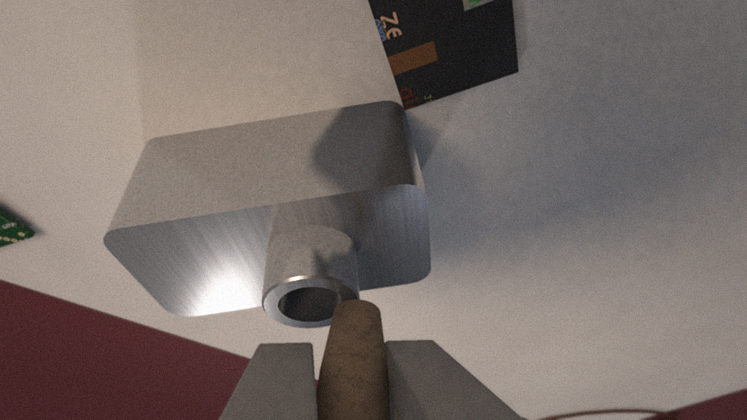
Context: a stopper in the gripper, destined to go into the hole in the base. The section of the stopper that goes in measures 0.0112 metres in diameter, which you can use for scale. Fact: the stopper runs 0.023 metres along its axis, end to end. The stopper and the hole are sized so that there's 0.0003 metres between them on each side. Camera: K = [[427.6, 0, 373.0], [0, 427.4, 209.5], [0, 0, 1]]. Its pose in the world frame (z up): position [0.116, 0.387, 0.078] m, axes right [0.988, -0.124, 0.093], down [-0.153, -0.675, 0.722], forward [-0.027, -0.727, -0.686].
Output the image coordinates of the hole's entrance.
(311, 305)

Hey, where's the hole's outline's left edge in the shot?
(278, 307)

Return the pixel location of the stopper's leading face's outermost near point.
(357, 299)

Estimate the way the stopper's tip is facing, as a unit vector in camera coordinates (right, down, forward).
[0.02, -0.66, 0.75]

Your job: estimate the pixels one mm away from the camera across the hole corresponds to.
3.0

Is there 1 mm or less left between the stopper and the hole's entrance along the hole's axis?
yes

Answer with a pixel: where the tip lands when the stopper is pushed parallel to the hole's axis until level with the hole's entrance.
(356, 309)

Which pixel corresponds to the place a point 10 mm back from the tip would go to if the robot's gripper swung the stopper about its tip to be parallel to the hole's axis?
(361, 366)

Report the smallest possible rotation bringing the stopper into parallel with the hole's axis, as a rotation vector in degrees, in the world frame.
[6, 6, 0]

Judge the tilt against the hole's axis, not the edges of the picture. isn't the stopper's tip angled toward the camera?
no

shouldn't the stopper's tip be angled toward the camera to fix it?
yes

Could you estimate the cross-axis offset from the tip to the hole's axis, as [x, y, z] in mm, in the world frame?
[-7.6, 3.8, 0.0]

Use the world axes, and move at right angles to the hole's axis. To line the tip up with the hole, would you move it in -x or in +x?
-x

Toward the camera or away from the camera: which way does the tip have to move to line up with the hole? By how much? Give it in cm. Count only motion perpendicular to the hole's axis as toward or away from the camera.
0.25 cm toward

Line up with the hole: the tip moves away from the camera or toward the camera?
toward

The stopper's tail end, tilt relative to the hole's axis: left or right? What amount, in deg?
6 deg left

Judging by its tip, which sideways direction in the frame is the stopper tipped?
Right

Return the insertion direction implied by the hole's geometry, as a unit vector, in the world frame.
[0.00, 0.00, -1.00]
